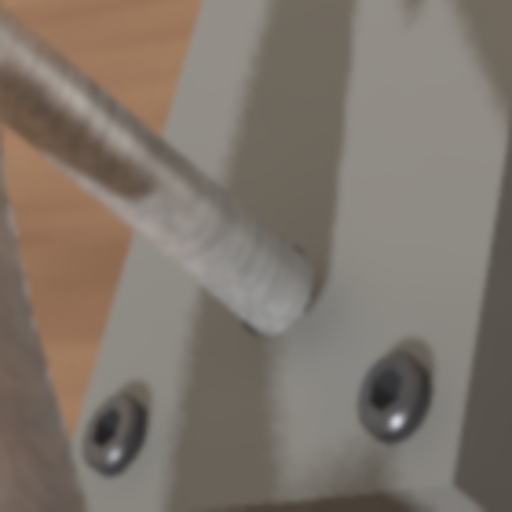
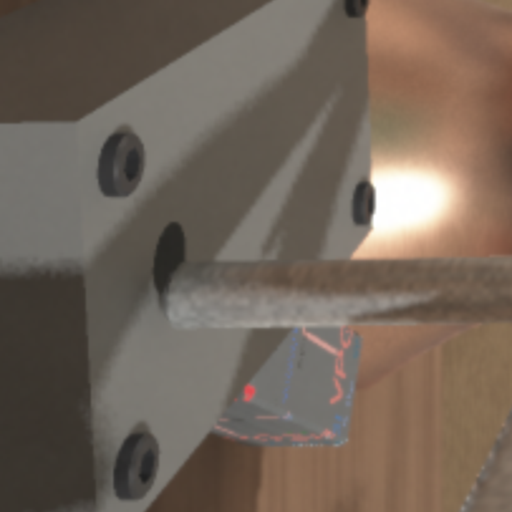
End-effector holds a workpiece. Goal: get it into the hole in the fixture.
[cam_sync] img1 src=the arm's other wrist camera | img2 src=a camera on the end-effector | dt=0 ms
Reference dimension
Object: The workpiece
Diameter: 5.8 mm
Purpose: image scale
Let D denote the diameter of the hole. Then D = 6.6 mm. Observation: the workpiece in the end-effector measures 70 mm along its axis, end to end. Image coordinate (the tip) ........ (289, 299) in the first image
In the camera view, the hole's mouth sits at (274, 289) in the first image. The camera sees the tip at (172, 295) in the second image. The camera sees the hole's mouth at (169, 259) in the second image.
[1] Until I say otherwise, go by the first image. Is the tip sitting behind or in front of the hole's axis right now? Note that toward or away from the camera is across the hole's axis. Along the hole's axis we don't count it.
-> In front
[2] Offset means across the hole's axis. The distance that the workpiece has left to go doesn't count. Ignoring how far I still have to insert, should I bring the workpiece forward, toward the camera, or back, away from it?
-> I should bring it back.
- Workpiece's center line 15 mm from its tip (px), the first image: (147, 183)
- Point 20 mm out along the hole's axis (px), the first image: (86, 135)
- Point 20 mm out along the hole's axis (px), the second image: (389, 255)
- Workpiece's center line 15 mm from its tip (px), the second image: (339, 292)
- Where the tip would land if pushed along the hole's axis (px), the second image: (163, 295)
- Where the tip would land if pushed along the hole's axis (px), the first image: (296, 305)
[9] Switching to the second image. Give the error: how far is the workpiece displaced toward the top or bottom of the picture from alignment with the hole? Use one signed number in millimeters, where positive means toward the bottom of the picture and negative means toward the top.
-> +3.1 mm
